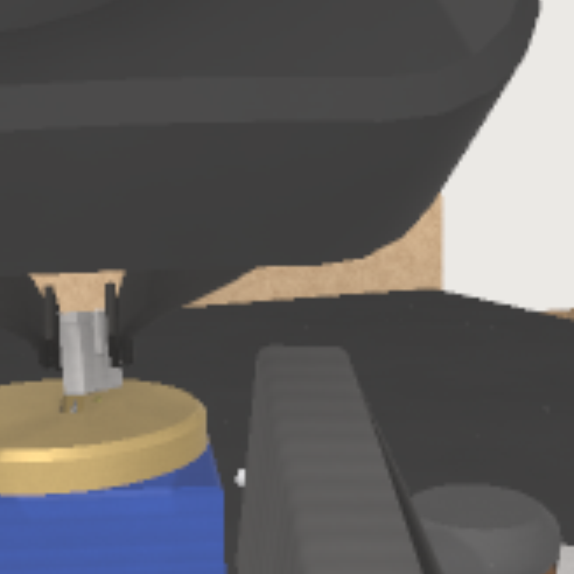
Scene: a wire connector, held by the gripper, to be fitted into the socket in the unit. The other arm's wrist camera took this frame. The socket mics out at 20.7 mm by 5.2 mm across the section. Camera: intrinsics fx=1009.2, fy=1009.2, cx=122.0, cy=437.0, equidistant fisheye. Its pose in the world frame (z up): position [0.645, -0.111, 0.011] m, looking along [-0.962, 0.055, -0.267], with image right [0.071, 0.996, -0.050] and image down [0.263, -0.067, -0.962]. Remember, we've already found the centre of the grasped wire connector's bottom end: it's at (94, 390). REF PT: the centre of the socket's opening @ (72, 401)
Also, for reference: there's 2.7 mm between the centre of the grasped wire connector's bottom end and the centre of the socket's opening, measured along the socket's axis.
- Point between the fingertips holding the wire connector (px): (86, 345)
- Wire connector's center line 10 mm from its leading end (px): (90, 345)
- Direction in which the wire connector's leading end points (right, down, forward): [0.08, 0.99, 0.11]
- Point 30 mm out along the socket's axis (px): (64, 268)
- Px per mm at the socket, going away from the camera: 1.0
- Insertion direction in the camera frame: [0.05, 0.96, 0.27]
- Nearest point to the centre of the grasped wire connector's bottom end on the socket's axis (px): (72, 389)
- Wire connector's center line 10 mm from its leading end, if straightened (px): (92, 346)
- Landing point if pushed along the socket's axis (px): (95, 403)

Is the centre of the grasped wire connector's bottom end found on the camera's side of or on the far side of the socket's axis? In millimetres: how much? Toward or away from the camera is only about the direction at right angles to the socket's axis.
Unclear from this view: probably between 15.0 mm to the camera's side and 0.0 mm. I'd look again from closer, or from another side.

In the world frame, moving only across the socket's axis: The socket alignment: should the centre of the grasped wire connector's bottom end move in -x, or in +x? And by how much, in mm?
Unclear from this view: probably between 14.0 mm -x and 1.0 mm +x. I'd look again from closer, or from another side.

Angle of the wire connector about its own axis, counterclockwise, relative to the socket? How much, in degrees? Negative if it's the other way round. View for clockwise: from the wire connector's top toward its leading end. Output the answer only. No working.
-23

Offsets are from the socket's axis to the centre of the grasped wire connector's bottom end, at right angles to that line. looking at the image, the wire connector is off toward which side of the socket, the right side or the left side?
the right side

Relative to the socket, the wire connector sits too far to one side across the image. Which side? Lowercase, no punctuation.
right

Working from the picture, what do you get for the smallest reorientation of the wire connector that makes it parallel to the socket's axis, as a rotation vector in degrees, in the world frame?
[-1, 9, 0]

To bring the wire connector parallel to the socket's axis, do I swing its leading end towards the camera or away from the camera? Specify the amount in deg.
9° away

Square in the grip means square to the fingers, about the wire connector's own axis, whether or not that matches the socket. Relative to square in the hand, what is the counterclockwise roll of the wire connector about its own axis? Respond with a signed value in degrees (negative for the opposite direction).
-23

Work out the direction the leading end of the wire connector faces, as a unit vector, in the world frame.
[0.16, 0.02, -0.99]

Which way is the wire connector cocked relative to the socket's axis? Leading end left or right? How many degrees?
1° right
